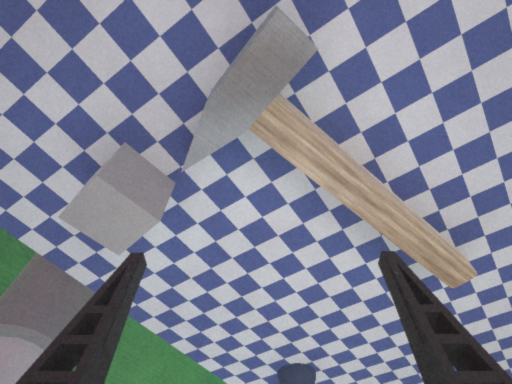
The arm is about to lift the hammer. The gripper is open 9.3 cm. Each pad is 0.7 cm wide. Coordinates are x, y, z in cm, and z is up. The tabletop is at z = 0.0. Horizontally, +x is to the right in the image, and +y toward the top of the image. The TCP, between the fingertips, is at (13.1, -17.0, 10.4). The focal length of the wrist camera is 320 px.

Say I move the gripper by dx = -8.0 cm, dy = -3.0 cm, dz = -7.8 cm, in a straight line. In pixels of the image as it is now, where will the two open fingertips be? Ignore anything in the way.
(67, 203) and (209, 202)

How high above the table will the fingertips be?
2.6 cm

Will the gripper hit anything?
Yes
